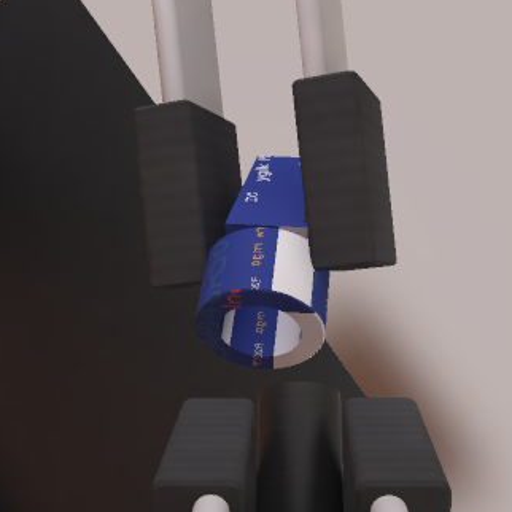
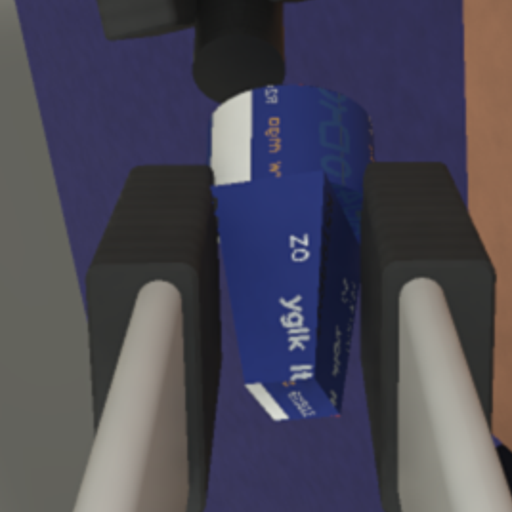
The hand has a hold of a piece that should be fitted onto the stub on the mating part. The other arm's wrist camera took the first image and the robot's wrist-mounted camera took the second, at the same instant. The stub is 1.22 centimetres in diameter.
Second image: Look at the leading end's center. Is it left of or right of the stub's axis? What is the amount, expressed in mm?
6.4 mm right
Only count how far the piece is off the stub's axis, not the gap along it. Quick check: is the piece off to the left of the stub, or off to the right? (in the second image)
It's off to the right.
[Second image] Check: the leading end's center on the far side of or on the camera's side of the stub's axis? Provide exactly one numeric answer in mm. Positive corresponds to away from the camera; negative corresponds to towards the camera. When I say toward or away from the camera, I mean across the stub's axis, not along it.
0.4
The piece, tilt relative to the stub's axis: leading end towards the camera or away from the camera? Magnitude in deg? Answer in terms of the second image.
15° towards
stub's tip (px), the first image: (299, 395)
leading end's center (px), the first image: (259, 332)
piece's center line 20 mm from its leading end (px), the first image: (271, 238)
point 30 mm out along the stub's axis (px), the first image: (298, 218)
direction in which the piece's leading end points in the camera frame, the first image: [-0.11, 0.78, -0.61]
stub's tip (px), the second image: (238, 71)
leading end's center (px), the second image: (289, 130)
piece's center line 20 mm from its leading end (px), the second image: (292, 280)
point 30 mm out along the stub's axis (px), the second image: (235, 243)
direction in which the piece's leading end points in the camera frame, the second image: [0.00, -0.81, 0.59]
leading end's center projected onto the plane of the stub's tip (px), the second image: (287, 73)
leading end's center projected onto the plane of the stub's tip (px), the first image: (258, 400)
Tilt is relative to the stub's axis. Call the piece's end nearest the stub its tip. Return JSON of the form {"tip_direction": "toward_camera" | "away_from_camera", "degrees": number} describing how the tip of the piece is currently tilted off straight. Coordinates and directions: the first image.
{"tip_direction": "toward_camera", "degrees": 15}
